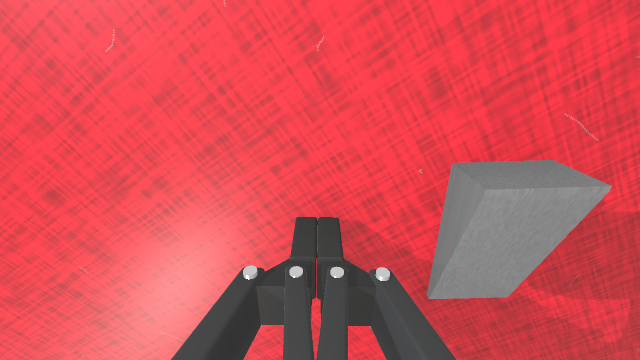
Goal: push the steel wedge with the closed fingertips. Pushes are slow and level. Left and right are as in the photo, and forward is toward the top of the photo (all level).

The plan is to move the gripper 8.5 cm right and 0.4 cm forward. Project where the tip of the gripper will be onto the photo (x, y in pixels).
(500, 228)

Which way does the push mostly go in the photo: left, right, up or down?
right

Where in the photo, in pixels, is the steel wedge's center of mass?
(497, 229)

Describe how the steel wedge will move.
It slides along with almost no turn.
